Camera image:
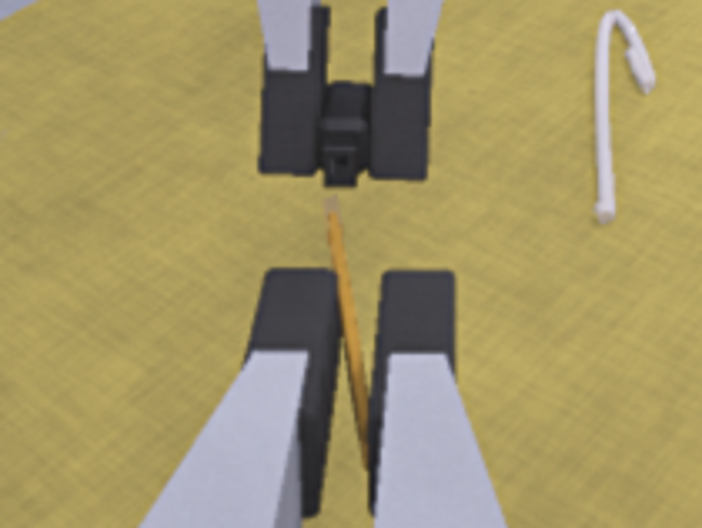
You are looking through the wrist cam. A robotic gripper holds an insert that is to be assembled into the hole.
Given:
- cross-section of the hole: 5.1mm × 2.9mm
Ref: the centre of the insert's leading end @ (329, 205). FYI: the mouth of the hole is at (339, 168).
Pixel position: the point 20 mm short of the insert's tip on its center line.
(343, 289)
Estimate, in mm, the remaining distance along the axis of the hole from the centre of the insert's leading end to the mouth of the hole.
16.6 mm
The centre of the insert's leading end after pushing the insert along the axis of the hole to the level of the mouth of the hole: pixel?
(339, 153)
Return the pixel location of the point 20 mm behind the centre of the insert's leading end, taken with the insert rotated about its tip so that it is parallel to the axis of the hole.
(316, 280)
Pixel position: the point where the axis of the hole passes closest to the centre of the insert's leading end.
(330, 221)
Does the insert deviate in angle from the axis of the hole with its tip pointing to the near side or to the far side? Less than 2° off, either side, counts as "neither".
near side
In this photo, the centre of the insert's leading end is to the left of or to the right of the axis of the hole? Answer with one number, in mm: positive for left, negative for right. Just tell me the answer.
0.5
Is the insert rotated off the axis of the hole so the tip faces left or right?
left
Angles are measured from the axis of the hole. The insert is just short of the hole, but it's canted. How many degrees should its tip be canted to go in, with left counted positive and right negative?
-11°
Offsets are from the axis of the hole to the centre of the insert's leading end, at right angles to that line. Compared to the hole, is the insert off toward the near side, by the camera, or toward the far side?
Toward the near side, 2.9 mm.
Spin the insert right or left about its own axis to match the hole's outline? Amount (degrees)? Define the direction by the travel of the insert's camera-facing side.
Hard to tell from this view: somewhere between 17° left and 17° right. A closer look or another angle would help.
